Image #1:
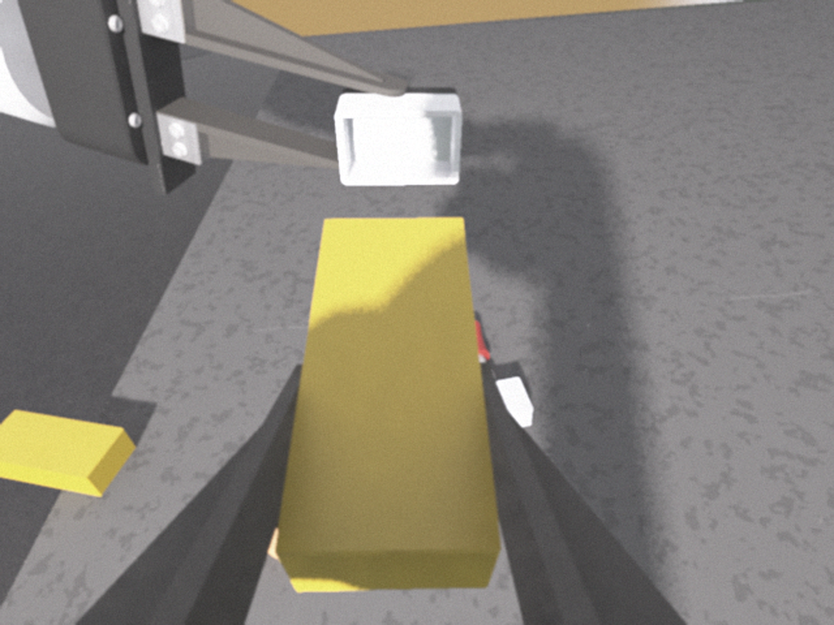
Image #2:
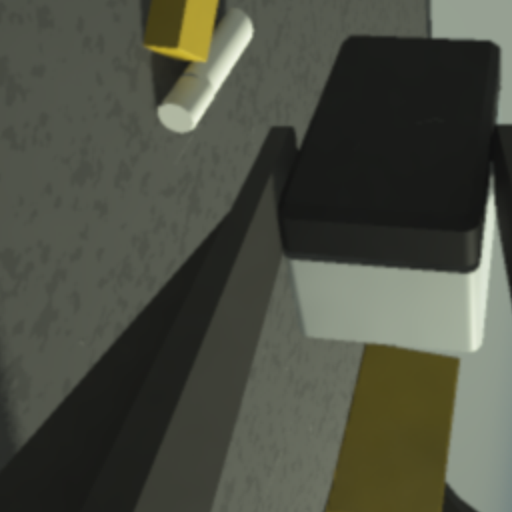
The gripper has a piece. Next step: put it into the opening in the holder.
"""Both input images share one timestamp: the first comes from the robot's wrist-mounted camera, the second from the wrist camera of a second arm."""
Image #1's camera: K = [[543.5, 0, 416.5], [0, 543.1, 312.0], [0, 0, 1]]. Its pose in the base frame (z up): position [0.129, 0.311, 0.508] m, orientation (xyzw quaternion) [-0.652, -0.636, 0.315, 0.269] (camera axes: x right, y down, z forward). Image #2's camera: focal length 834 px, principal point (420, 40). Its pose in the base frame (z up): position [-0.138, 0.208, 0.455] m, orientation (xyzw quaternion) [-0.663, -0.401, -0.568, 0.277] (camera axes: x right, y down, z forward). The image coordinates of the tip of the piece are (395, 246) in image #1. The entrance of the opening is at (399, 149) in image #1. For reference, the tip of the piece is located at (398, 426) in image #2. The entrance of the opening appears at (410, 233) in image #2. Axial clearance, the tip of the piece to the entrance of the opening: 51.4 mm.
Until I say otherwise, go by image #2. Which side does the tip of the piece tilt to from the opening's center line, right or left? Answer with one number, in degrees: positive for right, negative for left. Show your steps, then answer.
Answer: Tip at (398, 426)
30 mm back along its center line: (389, 507)
If it were straight, that would be at (408, 510)
The difference has a component of 18.7 px left
At about 4.79 px/mm, that's 18.7 / 4.79 = 3.9 mm
Its back end leans asin(3.9 / 30) = 7° that way, so its tip points right
Answer: 7
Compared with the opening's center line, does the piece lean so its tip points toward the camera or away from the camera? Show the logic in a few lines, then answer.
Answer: Tip at (398, 426)
30 mm back along its center line: (389, 507)
If it were straight, that would be at (408, 510)
The difference has a component of 4.8 px away from the camera
At about 4.84 px/mm, that's 4.8 / 4.84 = 1.0 mm
Its back end leans asin(1.0 / 30) = 2° that way, so its tip points toward the camera
Answer: toward
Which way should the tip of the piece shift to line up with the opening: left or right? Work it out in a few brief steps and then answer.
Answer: Tip at (398, 426), opening at (410, 233)
Gap along the axis ≈ 51.4 mm
Pushed straight in, it lands at (377, 235)
Its miss has a component of 33.1 px left
Scale that way ≈ 6.43 px/mm
Offset = 33.1 / 6.43 = 5.1 mm
Answer: right
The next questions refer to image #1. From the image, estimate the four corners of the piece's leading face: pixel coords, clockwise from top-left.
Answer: (327, 219), (460, 218), (456, 271), (335, 272)
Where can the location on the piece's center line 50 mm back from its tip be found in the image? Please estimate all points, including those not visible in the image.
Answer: (392, 406)
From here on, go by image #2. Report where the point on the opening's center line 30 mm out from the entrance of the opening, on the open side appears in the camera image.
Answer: (420, 354)
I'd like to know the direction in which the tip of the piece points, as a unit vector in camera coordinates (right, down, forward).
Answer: [0.08, -0.82, -0.56]
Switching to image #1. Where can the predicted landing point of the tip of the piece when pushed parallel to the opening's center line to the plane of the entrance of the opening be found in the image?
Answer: (397, 163)
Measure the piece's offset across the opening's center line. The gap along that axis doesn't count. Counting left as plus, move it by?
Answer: -0.8 mm
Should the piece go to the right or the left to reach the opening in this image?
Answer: The right
